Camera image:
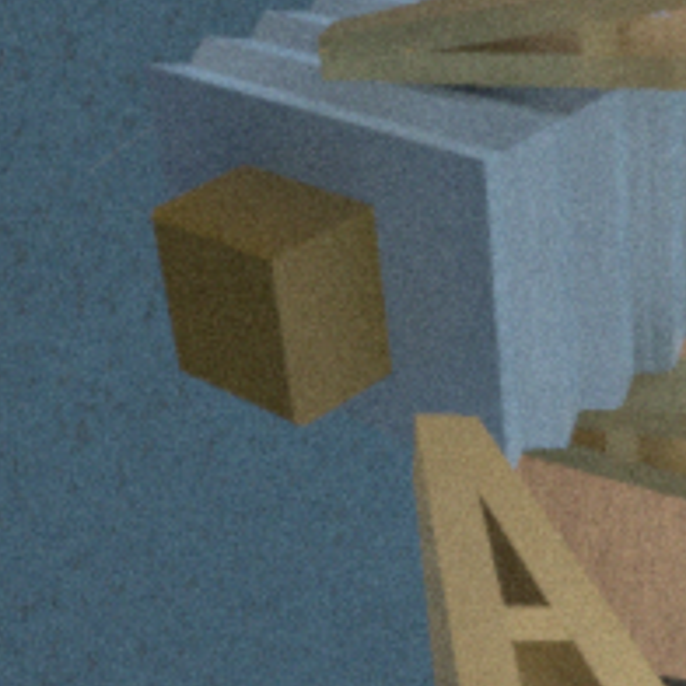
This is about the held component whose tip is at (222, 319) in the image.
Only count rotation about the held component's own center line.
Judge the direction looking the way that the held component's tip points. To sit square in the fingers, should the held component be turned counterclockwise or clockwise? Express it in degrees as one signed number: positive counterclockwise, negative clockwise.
-1
